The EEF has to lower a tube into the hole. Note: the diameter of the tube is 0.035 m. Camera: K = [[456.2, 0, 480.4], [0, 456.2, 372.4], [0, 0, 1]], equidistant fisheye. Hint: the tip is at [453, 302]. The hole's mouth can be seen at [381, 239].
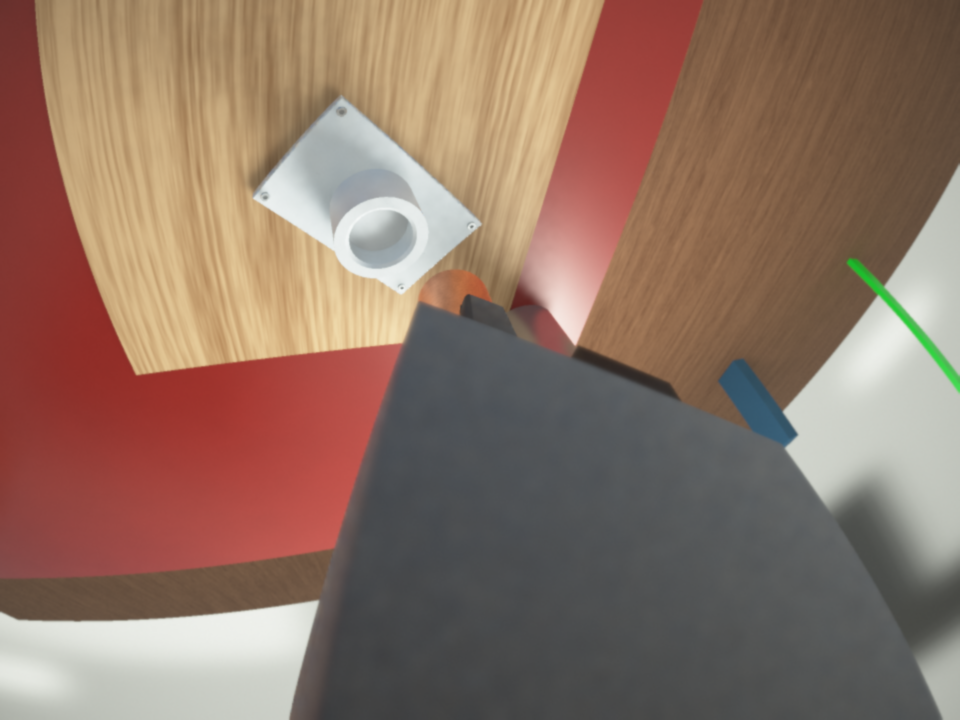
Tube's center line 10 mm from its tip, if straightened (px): [459, 316]
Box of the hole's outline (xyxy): [349, 211, 413, 266]
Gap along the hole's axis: 47 mm
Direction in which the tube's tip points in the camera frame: [-0.15, -0.55, 0.82]
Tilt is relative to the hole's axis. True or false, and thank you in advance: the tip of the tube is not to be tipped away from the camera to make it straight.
True
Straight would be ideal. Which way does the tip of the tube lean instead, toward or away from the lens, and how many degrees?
Away from the lens, 19°
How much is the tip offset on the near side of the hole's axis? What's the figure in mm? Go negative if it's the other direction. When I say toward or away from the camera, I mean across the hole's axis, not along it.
-18
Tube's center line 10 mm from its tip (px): [455, 311]
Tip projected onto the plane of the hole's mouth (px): [430, 249]
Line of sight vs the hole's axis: 34 degrees
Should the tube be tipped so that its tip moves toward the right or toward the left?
Its tip should move toward the left.
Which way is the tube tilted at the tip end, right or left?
Right
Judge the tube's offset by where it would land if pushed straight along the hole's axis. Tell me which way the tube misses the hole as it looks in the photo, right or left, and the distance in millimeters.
Right, 23 millimeters
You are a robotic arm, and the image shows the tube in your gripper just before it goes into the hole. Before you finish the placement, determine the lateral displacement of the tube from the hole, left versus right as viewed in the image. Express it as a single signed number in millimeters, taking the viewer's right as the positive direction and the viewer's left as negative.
+23 mm
